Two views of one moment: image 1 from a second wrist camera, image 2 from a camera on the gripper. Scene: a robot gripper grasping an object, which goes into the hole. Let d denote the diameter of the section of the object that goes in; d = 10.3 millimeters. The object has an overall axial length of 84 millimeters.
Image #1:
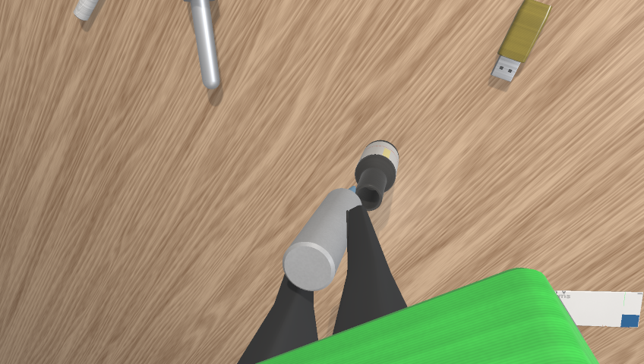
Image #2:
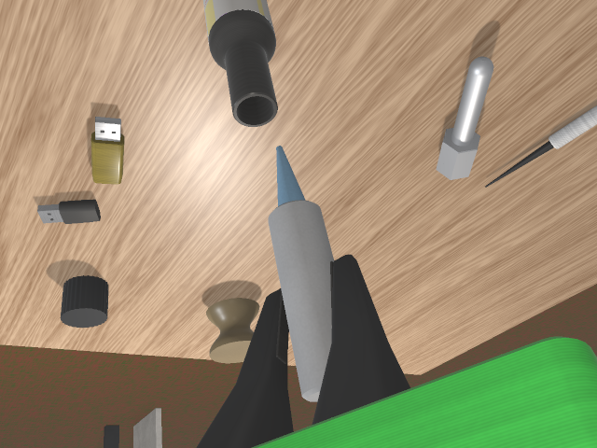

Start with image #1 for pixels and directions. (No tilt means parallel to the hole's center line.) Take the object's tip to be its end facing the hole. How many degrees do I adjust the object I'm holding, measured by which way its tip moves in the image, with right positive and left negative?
-2°
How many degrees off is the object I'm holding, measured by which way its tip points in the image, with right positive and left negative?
2°
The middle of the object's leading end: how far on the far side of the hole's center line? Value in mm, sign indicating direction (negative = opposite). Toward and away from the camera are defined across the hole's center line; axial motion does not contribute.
-7.1
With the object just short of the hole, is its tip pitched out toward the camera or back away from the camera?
Back away from the camera
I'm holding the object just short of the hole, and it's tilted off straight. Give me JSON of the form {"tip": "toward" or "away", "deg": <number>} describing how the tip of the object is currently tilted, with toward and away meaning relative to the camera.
{"tip": "away", "deg": 4}
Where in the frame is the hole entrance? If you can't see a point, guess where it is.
(367, 198)
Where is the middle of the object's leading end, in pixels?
(353, 187)
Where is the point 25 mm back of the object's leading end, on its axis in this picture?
(344, 204)
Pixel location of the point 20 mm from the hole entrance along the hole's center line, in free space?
(362, 214)
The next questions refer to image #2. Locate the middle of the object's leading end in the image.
(279, 147)
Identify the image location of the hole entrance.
(255, 111)
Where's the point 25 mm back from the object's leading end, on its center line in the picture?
(292, 207)
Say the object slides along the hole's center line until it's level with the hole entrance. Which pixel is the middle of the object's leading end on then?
(275, 128)
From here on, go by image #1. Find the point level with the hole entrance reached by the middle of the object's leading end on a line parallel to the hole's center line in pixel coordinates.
(356, 181)
